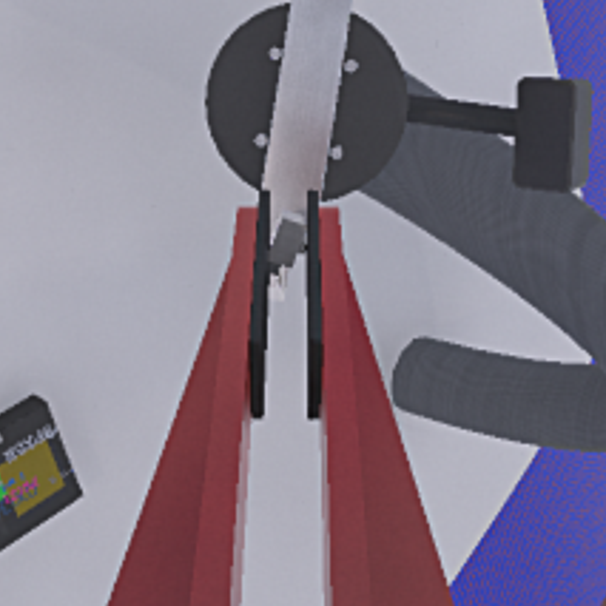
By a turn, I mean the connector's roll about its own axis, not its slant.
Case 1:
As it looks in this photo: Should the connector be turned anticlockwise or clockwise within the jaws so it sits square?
Anticlockwise
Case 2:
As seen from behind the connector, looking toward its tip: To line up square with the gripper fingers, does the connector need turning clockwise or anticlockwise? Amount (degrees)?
Anticlockwise, 20°
